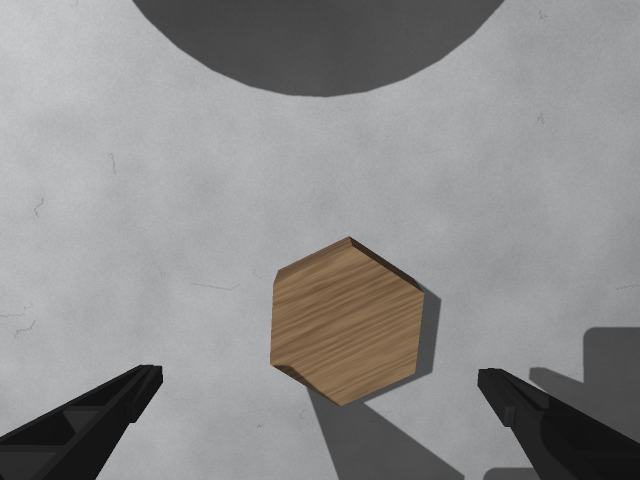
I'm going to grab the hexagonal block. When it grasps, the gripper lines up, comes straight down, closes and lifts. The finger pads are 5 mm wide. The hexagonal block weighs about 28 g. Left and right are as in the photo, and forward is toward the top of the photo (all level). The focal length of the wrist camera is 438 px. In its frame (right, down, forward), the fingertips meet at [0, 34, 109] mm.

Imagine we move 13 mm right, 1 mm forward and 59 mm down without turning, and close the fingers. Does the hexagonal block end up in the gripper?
Yes.
